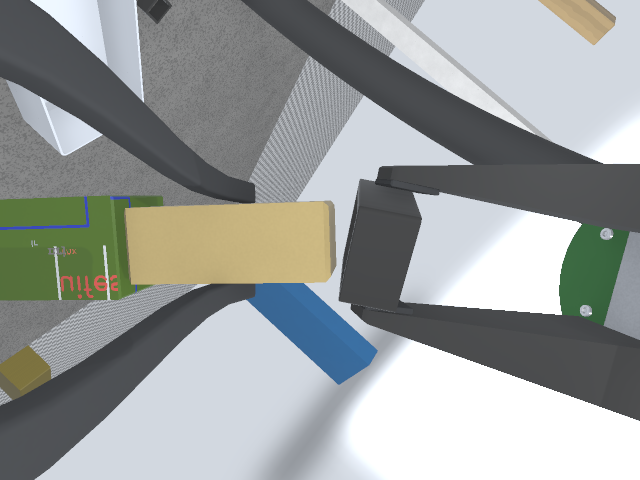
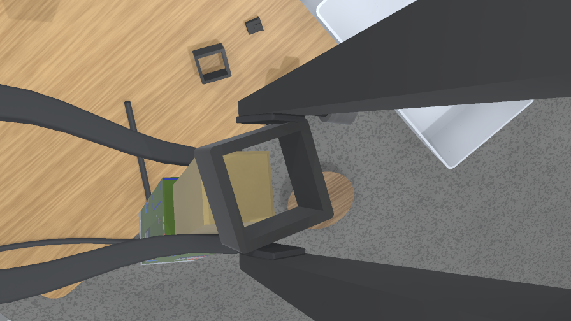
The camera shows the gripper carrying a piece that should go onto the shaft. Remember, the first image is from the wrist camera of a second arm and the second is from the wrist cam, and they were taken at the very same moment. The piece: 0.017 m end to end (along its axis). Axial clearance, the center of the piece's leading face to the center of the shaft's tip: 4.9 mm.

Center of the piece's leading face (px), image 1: [349, 236]
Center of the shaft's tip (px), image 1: [332, 238]
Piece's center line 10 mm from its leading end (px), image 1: [381, 242]
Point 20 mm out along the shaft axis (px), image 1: [400, 236]
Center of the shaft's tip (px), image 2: [238, 185]
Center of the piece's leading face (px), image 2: [253, 182]
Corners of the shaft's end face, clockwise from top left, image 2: [205, 154], [266, 154], [272, 216], [209, 219]
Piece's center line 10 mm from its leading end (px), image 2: [265, 183]
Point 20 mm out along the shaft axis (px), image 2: [257, 172]
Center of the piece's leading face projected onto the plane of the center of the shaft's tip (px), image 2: [248, 185]
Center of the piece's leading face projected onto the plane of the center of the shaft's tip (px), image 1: [333, 237]
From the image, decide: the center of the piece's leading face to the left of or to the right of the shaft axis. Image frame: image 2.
Right
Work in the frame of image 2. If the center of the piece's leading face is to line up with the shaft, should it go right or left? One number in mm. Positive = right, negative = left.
-3
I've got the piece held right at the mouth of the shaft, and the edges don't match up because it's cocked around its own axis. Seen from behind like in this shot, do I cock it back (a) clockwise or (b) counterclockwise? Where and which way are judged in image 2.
a
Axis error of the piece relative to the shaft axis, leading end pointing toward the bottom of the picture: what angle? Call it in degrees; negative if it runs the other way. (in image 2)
-12
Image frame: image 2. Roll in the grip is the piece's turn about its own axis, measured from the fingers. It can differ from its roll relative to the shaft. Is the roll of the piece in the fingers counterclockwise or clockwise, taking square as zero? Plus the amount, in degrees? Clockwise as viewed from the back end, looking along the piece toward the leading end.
17° counterclockwise
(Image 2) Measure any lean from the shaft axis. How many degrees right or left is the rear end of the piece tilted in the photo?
6° right.
